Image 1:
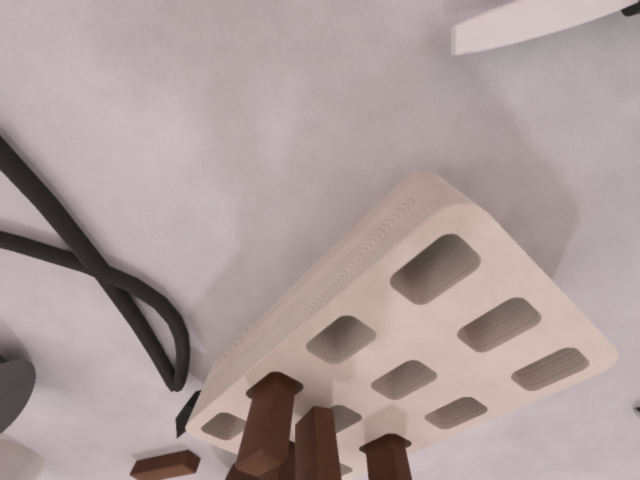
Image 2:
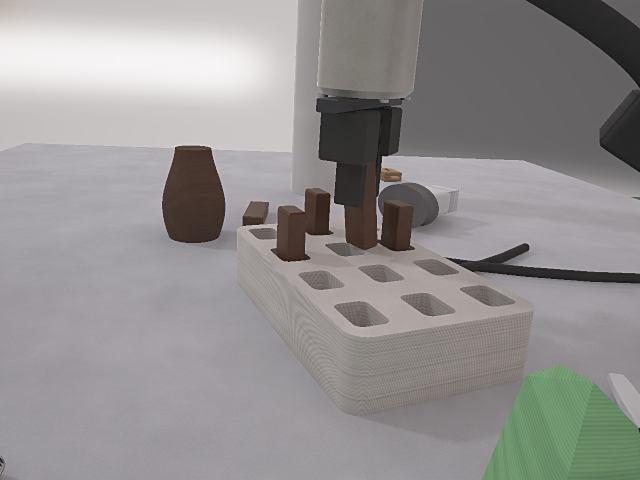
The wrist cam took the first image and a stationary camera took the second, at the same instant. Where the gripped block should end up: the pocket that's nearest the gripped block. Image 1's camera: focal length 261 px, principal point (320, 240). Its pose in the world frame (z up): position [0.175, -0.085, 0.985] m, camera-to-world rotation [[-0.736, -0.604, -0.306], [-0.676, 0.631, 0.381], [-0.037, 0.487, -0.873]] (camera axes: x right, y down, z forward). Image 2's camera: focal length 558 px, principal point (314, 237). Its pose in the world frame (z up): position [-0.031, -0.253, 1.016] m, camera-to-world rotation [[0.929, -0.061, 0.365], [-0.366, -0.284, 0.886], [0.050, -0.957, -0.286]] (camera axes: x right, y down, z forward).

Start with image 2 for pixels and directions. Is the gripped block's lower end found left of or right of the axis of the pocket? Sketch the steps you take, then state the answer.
Tip at (361, 244), pocket at (344, 249)
Gap along the axis ≈ 1.4 mm
Pushed straight in, it lands at (361, 247)
Its miss has a component of 16.4 px right
Scale that way ≈ 1.88 px/mm
Offset = 16.4 / 1.88 = 8.7 mm
=> right
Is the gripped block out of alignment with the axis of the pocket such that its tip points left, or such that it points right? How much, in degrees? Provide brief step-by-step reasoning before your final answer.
Tip at (361, 244)
20 mm back along its center line: (360, 209)
If it were straight, that would be at (364, 208)
The difference has a component of 4.1 px left
At about 1.91 px/mm, that's 4.1 / 1.91 = 2.1 mm
Its rear end leans asin(2.1 / 20) = 6° that way, so its tip points right
=> right, 6 degrees
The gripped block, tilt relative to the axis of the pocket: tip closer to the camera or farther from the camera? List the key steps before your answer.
If it were straight, the gripped block would be seen about 73° from end-on
It's seen about 67° from end-on
Its rear end leans 73 - 67 = 6° closer to the camera, so its tip points farther from the camera
=> farther
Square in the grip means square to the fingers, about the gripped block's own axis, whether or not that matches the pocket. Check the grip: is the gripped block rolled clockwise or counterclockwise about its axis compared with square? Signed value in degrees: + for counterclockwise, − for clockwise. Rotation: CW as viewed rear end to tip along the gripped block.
-29
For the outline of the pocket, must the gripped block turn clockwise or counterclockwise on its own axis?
clockwise
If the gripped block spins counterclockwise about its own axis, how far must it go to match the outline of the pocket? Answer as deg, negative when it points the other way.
-11
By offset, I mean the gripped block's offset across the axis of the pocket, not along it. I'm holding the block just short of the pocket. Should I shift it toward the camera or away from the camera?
I should shift it toward the camera.
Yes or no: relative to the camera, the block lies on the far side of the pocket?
Yes
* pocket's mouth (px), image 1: (334, 420)
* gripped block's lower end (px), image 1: (313, 415)
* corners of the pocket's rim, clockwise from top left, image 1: (303, 423), (338, 402), (366, 417), (330, 436)
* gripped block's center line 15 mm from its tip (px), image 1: (316, 462)
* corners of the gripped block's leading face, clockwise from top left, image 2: (347, 242), (358, 239), (375, 246), (364, 250)
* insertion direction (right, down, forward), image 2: [-0.05, 0.96, 0.29]
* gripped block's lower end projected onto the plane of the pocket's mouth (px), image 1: (313, 412)
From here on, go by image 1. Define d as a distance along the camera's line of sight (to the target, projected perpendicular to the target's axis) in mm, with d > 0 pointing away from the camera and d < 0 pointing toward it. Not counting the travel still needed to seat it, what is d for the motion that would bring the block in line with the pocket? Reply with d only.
6.0
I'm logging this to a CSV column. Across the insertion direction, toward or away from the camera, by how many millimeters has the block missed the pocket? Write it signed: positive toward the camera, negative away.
6.0
